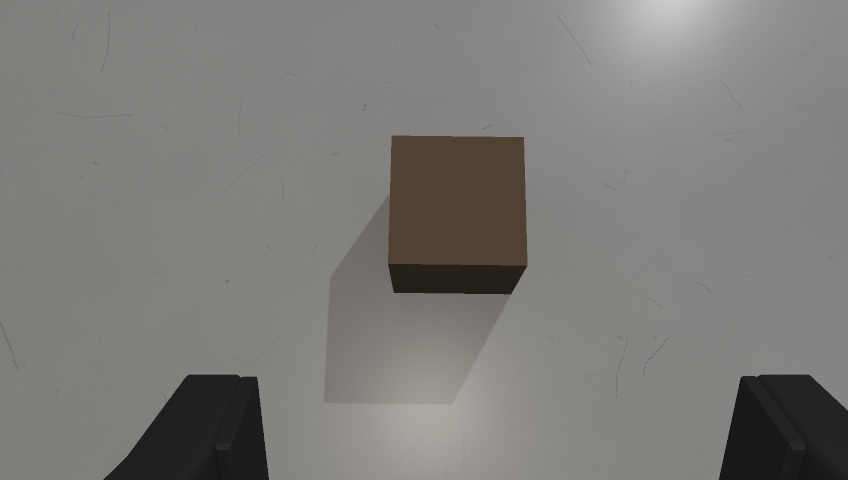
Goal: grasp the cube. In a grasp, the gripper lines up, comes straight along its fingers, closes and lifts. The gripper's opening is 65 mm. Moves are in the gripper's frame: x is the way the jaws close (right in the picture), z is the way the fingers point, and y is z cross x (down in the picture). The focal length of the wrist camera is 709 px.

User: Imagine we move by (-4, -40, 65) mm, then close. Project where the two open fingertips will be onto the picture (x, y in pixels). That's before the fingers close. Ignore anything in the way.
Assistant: (293, 69) and (613, 69)

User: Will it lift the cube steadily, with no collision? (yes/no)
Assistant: no

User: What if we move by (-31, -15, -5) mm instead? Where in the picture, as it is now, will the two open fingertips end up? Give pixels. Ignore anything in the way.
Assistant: (1, 371) and (512, 371)

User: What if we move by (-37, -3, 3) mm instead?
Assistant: (15, 411) and (465, 411)
